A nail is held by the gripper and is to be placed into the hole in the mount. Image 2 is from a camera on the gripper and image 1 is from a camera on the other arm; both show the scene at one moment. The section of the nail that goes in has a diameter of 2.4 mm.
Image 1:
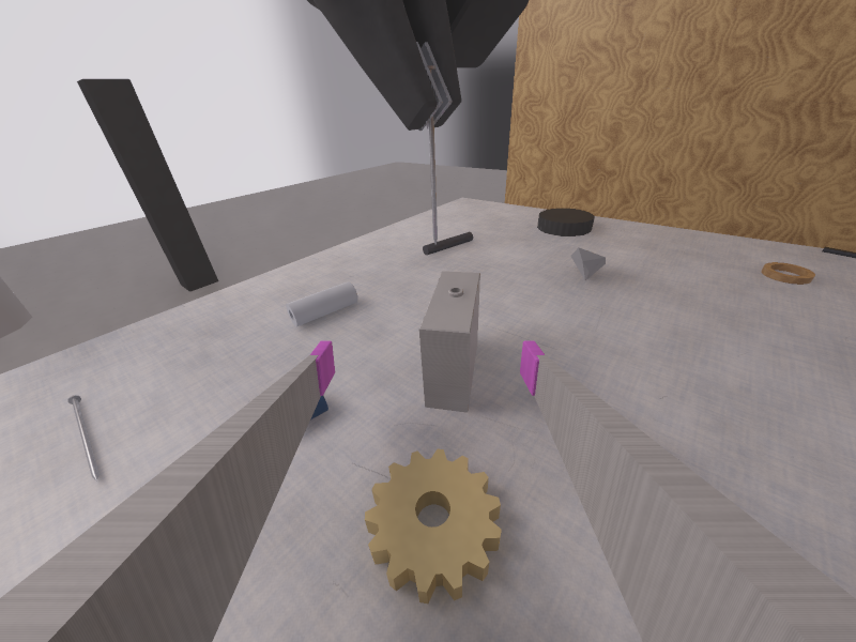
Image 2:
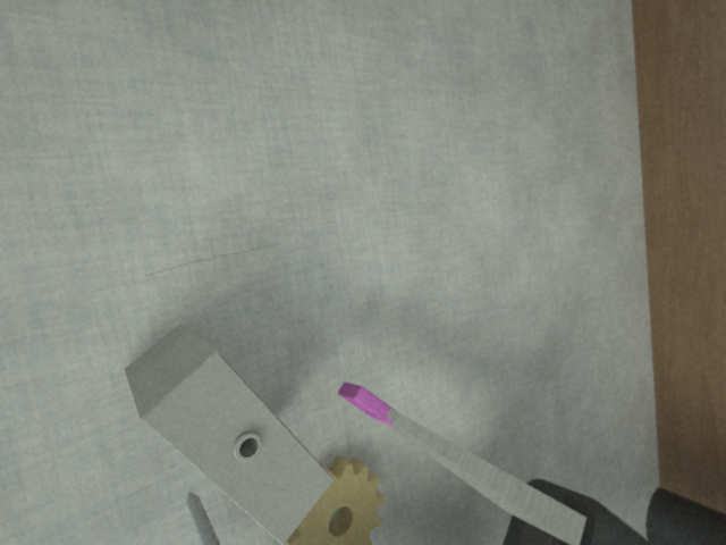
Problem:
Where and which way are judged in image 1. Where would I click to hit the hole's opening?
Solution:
(455, 290)

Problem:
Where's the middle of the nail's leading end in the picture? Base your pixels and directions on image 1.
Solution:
(435, 244)

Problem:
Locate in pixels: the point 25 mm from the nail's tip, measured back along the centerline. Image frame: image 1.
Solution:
(433, 195)

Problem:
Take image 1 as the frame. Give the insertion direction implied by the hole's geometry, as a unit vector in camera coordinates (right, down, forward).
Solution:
[0.05, 0.84, 0.55]

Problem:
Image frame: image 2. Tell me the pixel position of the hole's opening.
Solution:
(249, 447)

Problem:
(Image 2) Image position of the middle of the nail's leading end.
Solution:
(189, 492)

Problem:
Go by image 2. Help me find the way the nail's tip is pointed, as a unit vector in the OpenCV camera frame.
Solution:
[-0.59, -0.01, 0.81]

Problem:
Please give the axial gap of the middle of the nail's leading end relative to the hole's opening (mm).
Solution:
18.3 mm

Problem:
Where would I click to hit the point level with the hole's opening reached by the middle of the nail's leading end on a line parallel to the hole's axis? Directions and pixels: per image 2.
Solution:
(173, 454)

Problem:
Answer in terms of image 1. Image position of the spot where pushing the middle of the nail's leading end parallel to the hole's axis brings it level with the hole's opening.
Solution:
(436, 276)

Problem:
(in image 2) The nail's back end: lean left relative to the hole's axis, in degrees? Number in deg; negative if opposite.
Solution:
0.0

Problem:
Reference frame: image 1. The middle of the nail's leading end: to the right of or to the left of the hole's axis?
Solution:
Left

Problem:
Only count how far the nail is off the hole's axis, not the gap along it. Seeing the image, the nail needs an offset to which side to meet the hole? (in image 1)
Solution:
The right

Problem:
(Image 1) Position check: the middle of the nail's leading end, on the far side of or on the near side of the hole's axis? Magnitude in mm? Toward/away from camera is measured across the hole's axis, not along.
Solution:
Far side, 16.2 mm
